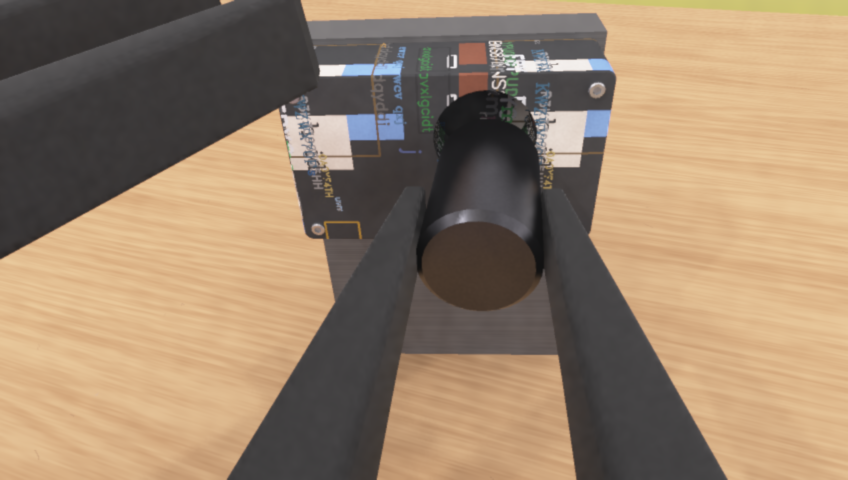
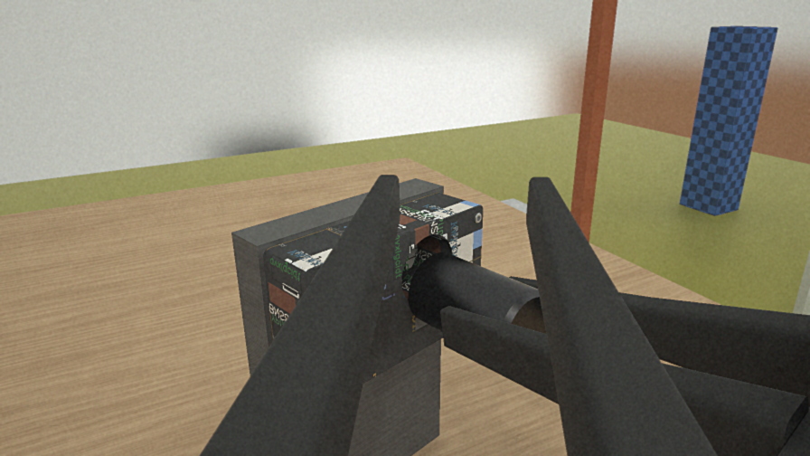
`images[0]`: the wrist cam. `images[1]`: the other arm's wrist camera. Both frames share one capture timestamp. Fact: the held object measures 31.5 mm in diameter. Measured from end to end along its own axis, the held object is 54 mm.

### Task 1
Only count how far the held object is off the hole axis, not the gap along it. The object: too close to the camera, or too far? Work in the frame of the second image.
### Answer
Too far
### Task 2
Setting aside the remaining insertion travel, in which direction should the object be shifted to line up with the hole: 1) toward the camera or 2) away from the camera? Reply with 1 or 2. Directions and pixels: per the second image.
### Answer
1
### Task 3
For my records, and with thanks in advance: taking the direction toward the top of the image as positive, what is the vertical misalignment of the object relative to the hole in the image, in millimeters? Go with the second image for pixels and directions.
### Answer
-5 mm
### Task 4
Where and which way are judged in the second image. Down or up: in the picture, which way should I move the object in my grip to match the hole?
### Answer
up
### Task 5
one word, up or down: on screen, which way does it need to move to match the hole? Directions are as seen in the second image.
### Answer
up
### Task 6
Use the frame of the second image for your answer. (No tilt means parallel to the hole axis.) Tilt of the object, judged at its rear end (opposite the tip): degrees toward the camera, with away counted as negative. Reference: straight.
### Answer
6°
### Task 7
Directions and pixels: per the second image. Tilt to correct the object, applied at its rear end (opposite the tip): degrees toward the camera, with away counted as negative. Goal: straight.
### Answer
-6°
